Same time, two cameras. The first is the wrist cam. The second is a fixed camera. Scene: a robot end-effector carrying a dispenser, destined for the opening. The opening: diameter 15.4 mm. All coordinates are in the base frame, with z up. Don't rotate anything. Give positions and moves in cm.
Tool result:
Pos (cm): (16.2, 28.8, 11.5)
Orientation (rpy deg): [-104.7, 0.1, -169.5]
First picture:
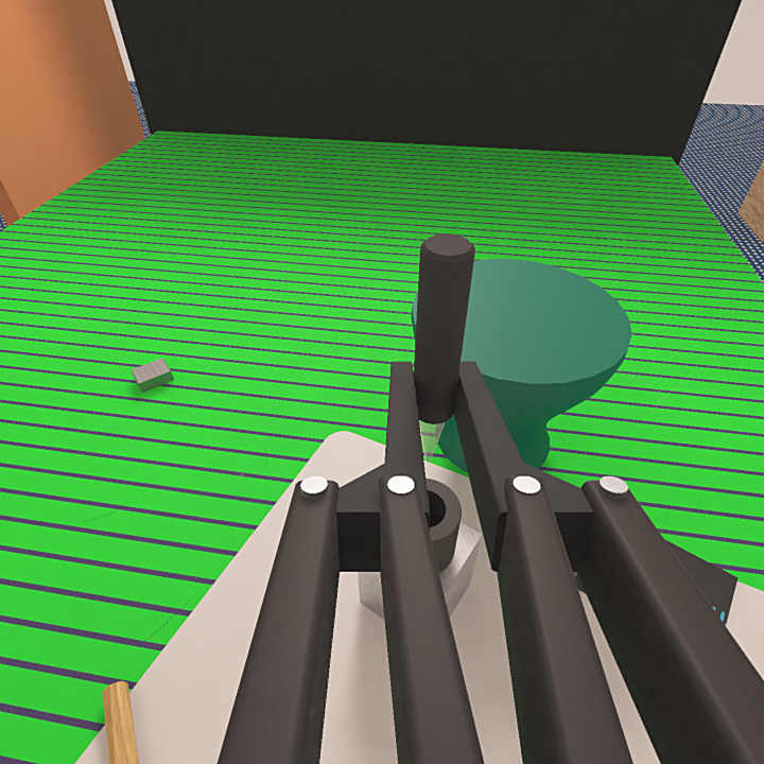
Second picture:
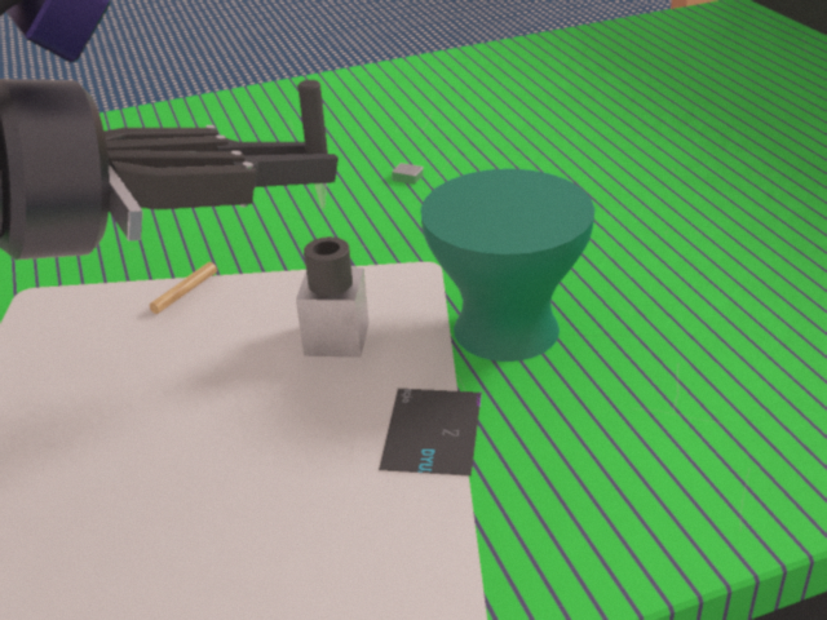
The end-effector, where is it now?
(16.2, 28.8, 11.5)
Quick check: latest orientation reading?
[-104.7, 0.1, -169.5]
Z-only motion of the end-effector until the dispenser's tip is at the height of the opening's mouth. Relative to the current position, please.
(0.0, 0.0, -2.5)
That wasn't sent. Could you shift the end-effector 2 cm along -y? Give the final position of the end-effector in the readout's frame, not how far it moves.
(16.2, 26.8, 11.5)
